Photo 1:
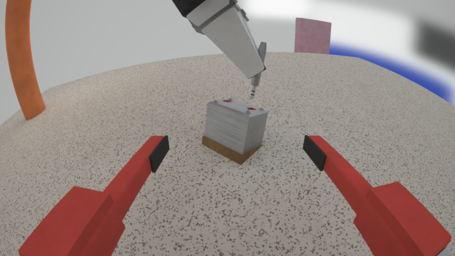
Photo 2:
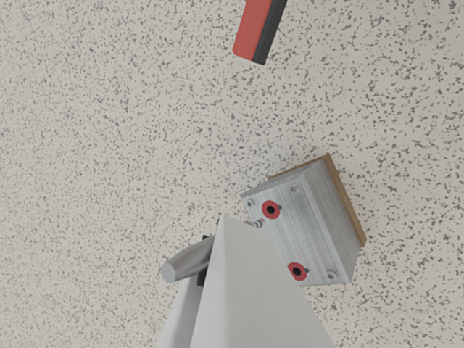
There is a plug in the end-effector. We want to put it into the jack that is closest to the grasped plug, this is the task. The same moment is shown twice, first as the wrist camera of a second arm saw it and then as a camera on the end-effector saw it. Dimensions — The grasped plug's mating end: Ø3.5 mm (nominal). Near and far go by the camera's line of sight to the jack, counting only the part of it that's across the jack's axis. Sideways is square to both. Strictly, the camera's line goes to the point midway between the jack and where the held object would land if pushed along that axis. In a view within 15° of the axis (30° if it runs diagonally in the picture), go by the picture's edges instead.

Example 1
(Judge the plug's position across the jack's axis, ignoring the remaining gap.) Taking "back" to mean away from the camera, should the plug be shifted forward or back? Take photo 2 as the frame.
forward
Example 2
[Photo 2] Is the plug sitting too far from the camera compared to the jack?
Yes
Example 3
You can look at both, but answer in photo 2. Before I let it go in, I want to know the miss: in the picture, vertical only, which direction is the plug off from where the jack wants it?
Down
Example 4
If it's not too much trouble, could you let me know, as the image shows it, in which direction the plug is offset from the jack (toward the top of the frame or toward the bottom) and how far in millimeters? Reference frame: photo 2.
Toward the bottom of the frame, 2 mm
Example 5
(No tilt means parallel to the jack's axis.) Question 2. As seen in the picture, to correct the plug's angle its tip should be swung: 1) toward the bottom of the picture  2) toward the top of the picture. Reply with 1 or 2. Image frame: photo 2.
2
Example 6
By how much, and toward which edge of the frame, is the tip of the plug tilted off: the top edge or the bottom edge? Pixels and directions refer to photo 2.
5° toward the bottom edge
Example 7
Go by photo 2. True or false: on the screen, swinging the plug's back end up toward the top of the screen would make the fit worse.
True
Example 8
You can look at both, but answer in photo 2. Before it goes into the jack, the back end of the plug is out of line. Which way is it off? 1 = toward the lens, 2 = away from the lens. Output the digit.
1
